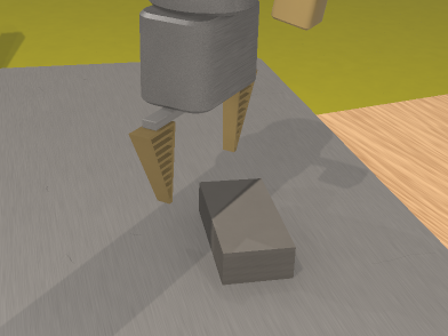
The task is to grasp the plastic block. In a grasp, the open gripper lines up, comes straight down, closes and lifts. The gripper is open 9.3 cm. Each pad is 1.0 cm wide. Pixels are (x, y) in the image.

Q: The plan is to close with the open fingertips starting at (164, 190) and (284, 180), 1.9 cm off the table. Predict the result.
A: It's held firmly, and lifts cleanly.
